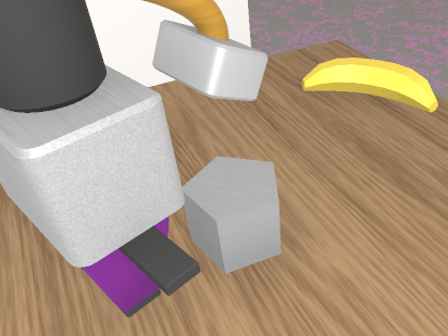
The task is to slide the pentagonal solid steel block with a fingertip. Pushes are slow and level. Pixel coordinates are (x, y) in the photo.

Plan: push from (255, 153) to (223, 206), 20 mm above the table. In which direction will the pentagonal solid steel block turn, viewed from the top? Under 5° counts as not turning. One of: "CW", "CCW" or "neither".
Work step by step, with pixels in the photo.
In the photo, it goes mostly down.
The center of mass is at (236, 211).
The push's line passes left of the center of mass.
Pushing down, left of the center of mass, turns it counterclockwise.
Answer: CCW
